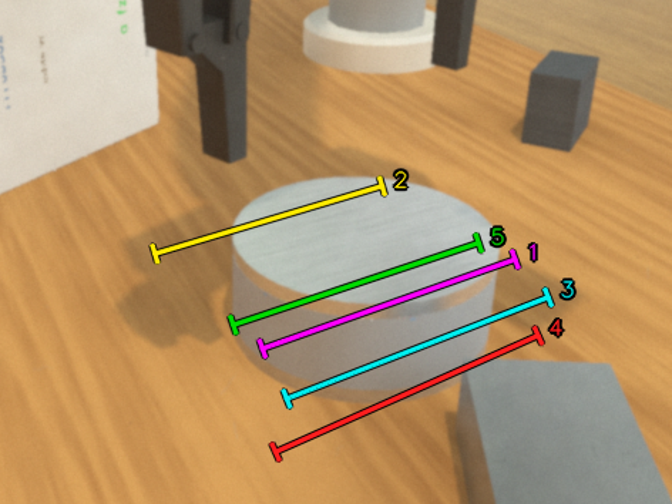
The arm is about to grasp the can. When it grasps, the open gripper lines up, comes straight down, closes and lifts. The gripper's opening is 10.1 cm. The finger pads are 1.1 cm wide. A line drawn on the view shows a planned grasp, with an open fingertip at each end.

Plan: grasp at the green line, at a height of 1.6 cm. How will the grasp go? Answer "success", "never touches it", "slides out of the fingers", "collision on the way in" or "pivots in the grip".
success
